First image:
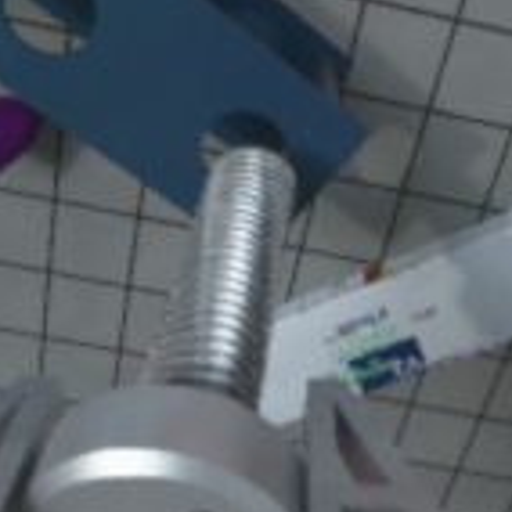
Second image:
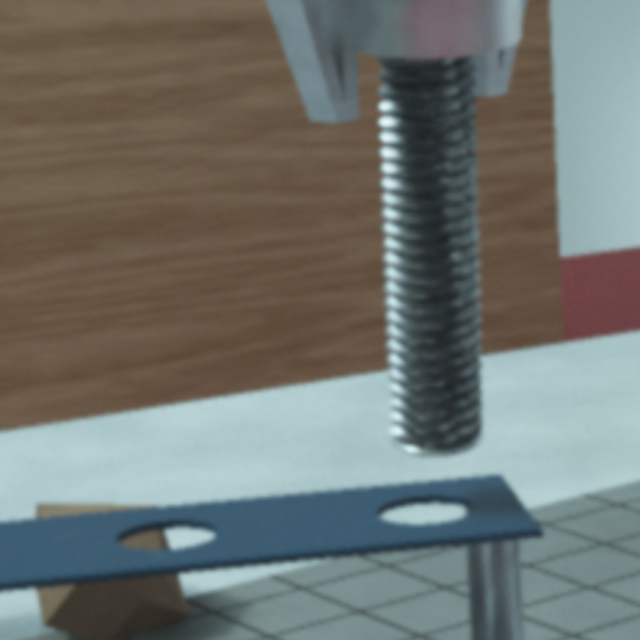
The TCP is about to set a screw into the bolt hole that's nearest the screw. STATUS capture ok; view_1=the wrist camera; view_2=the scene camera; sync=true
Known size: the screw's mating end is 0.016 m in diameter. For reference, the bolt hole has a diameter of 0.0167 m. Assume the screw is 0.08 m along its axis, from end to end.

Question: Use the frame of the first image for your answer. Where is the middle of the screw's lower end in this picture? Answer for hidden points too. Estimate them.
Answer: [253, 183]
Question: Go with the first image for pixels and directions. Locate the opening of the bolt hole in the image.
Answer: [244, 153]
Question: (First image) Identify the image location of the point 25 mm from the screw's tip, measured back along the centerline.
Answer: [233, 262]
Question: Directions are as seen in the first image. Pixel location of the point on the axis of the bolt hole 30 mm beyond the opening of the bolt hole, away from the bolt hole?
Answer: [235, 220]
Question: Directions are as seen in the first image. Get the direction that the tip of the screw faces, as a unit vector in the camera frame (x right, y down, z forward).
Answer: [0.10, -0.60, 0.79]
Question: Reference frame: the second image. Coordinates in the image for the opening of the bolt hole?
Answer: [426, 509]
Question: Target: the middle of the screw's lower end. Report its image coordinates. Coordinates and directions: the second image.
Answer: [437, 440]
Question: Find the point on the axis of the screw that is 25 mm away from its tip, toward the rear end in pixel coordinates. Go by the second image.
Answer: [433, 300]
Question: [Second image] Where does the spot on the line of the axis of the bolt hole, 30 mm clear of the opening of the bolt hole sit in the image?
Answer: [417, 336]
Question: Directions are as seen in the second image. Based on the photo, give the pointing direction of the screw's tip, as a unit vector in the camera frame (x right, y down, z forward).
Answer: [-0.02, 0.93, 0.37]
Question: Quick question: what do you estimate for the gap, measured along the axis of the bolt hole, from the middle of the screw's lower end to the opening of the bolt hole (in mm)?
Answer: 12
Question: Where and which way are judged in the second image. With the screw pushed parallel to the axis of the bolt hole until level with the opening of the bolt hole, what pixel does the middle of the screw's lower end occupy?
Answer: [440, 507]
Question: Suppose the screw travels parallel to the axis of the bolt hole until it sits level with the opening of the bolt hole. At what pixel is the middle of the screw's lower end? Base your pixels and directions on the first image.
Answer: [255, 159]
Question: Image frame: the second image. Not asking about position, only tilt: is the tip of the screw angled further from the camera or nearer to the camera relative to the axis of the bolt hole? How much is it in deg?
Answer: 8 deg further
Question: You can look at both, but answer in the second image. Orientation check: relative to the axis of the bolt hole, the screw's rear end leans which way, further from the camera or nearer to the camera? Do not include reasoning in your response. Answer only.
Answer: Nearer
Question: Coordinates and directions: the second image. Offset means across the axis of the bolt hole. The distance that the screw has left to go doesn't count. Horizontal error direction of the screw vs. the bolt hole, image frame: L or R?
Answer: R
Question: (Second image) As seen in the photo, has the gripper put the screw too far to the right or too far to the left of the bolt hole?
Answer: It has put it too far to the right.
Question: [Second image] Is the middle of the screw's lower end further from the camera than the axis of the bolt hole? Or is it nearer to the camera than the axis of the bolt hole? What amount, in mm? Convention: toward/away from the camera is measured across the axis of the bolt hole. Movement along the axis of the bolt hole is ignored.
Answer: 1 mm further
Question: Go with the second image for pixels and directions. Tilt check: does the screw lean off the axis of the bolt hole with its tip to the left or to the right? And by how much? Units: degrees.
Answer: 1 deg left
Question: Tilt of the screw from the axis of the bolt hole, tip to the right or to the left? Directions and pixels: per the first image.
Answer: Right
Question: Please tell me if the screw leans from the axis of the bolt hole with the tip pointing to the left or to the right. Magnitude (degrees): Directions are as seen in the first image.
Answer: 4 deg right
